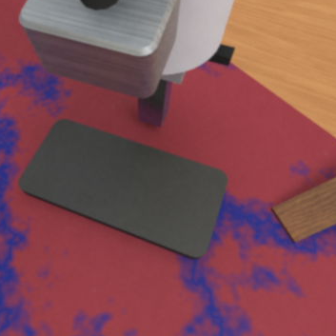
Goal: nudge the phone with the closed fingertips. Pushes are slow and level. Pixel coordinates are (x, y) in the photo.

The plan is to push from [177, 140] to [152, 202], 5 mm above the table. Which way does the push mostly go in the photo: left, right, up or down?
down

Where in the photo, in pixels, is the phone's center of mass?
[122, 182]

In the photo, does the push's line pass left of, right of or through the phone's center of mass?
Right of it

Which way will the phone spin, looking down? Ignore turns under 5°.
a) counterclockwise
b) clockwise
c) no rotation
b
